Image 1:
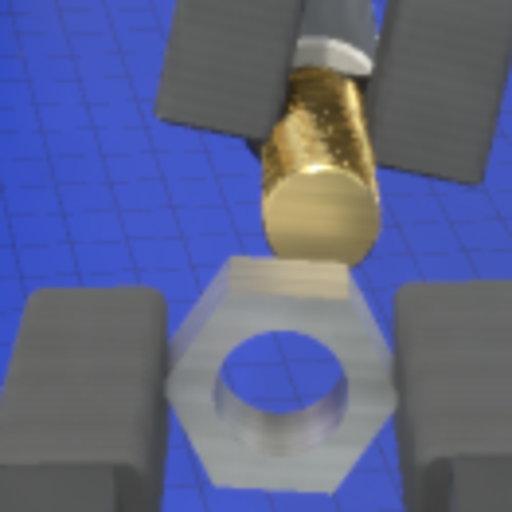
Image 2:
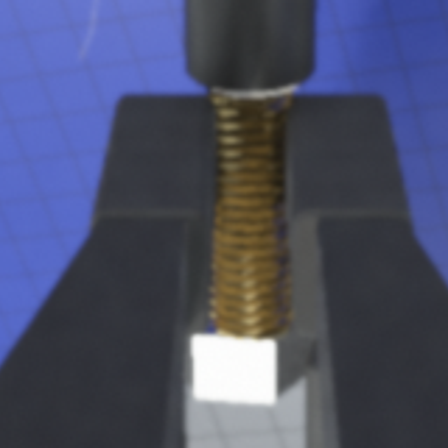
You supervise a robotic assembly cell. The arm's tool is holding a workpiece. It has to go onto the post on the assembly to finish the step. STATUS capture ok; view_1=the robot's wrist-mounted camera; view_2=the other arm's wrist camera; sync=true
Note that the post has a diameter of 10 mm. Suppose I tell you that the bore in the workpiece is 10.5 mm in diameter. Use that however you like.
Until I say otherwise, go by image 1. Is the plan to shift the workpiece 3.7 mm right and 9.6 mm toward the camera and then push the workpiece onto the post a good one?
Yes. It's already straight, so go ahead.
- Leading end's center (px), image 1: (280, 352)
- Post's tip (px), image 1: (321, 223)
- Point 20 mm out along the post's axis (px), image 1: (327, 312)
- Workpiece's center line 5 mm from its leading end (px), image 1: (281, 376)
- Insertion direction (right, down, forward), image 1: [-0.03, -0.26, 0.96]
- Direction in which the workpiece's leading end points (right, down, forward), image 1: [-0.03, -0.26, 0.96]
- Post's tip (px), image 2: (253, 322)
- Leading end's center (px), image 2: (243, 301)
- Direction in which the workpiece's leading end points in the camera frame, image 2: [-0.01, -0.94, -0.34]
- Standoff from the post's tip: 3.5 mm
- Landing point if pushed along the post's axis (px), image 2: (243, 276)
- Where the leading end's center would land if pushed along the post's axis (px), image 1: (280, 336)
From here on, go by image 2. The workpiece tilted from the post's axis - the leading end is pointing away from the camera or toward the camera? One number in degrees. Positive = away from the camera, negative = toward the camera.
0
